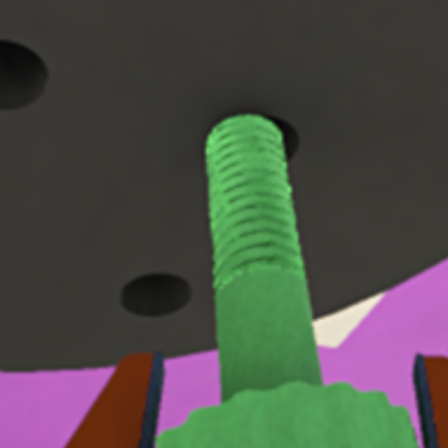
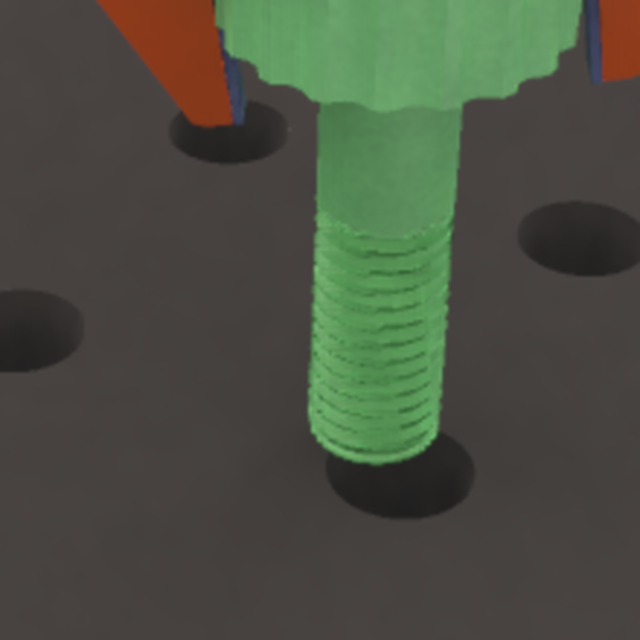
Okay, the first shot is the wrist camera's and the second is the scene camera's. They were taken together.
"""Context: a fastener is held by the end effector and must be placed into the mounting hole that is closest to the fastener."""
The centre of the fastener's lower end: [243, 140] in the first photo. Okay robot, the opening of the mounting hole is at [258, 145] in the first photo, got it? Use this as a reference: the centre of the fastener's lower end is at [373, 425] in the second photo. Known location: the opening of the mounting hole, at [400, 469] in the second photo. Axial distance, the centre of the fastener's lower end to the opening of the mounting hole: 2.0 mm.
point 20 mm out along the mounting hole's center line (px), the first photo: [273, 259]
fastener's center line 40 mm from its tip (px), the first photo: [276, 429]
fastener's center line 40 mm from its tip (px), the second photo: [393, 43]
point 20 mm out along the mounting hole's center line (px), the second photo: [411, 292]
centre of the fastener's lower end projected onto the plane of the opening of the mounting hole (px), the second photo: [372, 441]
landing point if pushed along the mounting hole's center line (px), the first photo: [242, 130]

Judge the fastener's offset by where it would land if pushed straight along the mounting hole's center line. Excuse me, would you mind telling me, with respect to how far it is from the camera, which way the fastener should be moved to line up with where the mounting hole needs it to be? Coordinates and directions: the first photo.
Farther from the camera

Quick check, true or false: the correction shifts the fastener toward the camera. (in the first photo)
False

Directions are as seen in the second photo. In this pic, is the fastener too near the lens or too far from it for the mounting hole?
Too far

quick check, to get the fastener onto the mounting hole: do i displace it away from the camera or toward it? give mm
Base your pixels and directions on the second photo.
toward the camera, 4 mm
